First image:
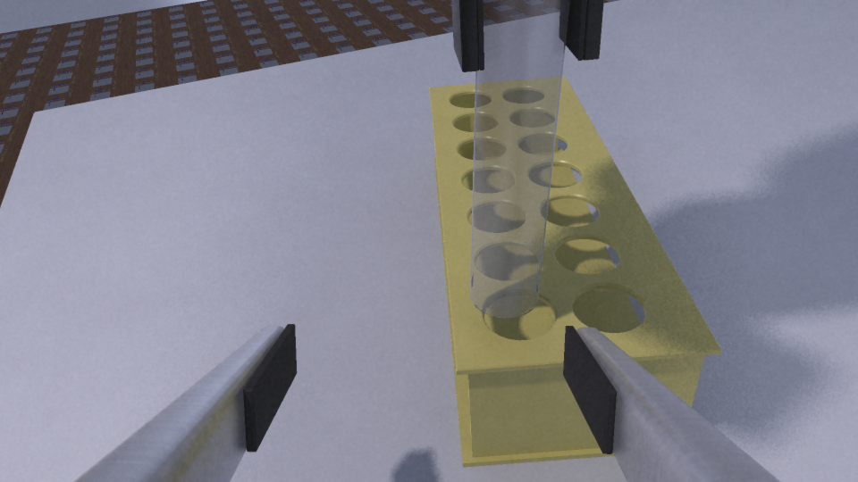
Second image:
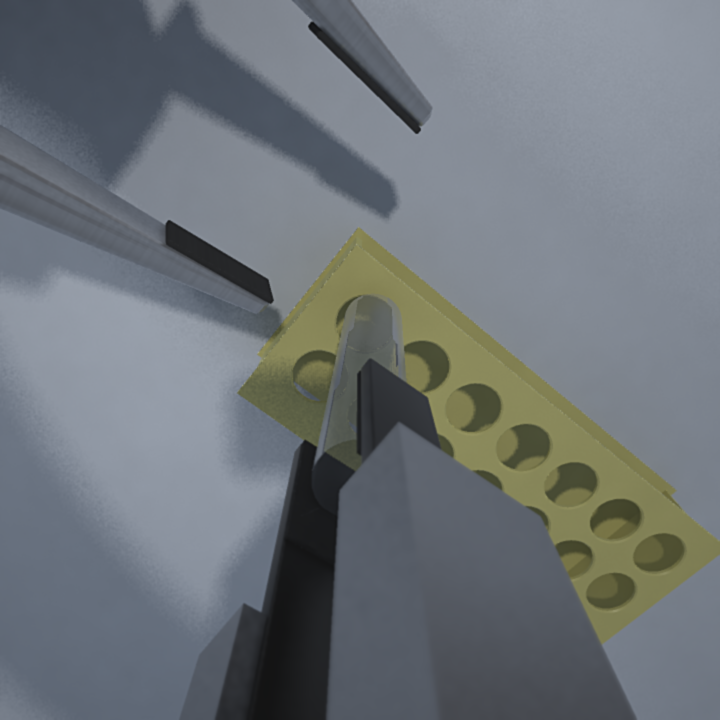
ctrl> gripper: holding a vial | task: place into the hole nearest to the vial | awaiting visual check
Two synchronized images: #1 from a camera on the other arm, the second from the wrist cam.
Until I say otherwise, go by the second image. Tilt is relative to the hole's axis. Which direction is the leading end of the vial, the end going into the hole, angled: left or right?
right
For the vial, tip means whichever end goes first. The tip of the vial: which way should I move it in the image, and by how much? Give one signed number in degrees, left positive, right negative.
2°
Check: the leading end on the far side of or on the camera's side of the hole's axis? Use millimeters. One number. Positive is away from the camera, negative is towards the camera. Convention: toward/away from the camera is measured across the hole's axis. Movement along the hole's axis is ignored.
-4
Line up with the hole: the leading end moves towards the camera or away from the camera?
Away
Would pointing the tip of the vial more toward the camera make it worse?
Yes
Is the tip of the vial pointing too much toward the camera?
Yes
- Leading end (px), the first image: [503, 297]
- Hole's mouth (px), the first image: [519, 313]
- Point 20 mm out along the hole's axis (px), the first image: [520, 265]
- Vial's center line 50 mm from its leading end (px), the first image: [513, 156]
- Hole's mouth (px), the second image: [365, 324]
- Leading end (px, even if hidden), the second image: [373, 320]
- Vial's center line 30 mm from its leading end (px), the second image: [371, 351]
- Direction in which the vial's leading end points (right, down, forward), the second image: [0.04, -0.40, 0.92]
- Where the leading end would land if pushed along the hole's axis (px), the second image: [373, 314]
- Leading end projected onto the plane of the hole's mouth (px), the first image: [503, 315]
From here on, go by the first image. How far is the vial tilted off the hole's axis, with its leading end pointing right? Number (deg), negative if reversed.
-3
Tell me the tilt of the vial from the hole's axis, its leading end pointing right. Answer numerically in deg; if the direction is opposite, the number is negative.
-3
